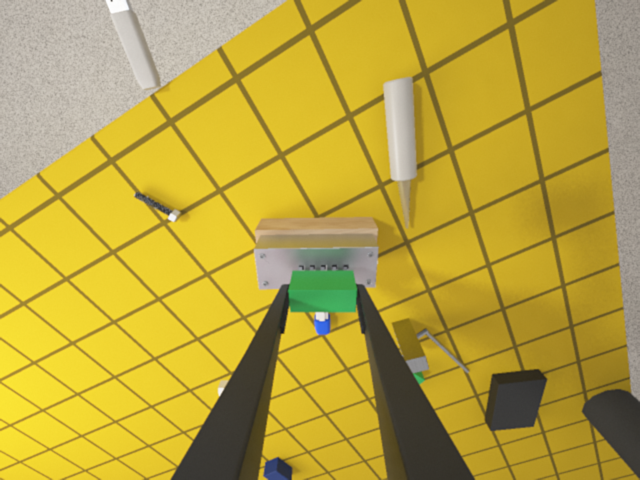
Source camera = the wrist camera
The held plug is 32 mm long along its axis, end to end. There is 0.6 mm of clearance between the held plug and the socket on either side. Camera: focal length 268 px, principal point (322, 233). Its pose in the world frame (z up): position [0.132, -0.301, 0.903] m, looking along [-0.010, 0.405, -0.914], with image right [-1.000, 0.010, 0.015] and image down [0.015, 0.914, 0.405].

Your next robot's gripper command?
Move the held plug 0.6 mm right. Then slide it straight in.
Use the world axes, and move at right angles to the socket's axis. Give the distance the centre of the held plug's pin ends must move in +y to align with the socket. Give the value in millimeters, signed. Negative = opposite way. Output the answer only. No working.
0.0
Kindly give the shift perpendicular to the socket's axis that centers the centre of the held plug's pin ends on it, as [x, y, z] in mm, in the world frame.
[-0.6, 0.0, 0.0]
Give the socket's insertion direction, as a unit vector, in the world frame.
[0.00, 0.00, -1.00]
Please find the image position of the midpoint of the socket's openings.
(323, 272)
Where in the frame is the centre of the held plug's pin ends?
(322, 273)
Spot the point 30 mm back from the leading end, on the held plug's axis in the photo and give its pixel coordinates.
(322, 299)
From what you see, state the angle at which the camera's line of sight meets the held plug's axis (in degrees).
31.9°
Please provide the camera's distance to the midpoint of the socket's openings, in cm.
19.6 cm
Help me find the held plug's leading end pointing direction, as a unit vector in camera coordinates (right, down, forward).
[0.00, -0.40, 0.92]
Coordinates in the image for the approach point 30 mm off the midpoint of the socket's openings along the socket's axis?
(324, 298)
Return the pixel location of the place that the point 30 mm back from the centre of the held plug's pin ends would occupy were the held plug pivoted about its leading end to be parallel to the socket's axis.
(323, 299)
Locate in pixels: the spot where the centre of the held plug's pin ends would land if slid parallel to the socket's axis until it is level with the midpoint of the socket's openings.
(322, 272)
